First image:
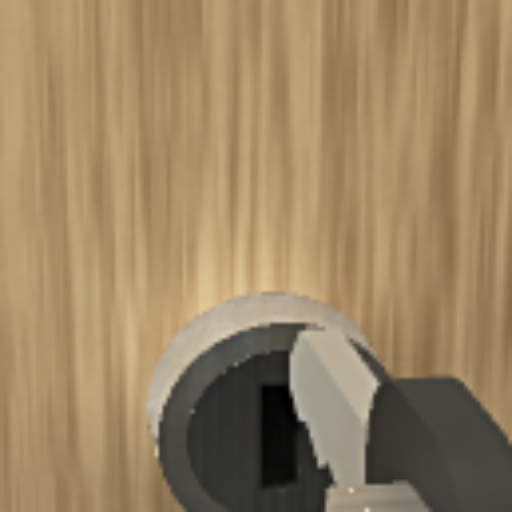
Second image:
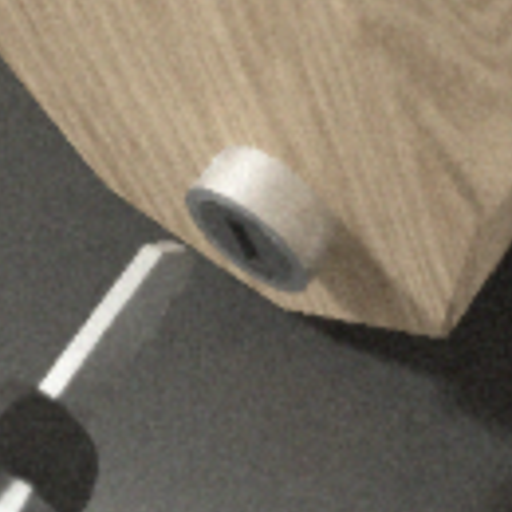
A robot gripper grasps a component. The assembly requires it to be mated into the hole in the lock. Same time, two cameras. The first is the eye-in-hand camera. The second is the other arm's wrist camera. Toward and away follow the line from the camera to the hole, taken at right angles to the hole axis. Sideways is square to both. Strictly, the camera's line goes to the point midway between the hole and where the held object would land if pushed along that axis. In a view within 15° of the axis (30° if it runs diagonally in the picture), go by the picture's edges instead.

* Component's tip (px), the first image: (309, 369)
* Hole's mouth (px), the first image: (280, 437)
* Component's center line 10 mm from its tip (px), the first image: (342, 421)
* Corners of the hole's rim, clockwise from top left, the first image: (260, 384), (301, 382), (300, 488), (259, 490)
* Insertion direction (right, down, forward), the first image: [0.02, -0.35, 0.94]
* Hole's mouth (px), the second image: (245, 241)
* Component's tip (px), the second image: (182, 251)
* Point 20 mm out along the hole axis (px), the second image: (146, 368)
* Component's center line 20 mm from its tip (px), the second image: (80, 390)
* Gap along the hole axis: 8.4 mm
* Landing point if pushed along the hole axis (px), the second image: (225, 198)
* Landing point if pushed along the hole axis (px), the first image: (289, 330)
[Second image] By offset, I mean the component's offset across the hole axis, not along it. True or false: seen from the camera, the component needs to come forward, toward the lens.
False
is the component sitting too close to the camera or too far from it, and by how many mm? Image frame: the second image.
too close to the camera, 7.0 mm
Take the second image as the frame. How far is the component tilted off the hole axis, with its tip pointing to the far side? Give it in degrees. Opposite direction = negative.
2
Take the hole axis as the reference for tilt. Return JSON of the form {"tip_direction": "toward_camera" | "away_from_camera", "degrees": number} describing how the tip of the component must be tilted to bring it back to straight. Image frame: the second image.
{"tip_direction": "toward_camera", "degrees": 2}
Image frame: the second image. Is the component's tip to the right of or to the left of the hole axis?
Left
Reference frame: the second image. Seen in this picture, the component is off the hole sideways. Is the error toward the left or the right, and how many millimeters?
Toward the left, 5.1 mm
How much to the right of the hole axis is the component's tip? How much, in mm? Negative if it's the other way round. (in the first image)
4.0
